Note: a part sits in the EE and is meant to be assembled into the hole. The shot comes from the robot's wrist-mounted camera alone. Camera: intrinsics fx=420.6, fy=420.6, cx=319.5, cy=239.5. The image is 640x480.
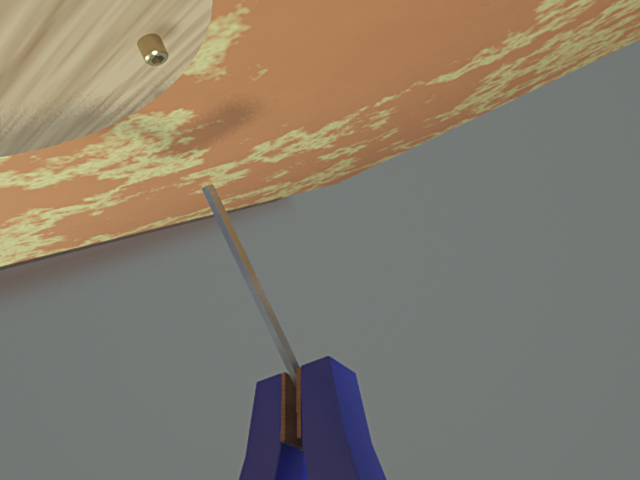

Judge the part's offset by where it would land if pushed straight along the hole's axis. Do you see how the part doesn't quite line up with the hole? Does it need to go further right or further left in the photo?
It needs to go further right.
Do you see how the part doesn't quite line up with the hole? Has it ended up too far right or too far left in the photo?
It's ended up too far left.
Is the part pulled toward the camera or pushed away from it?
pulled
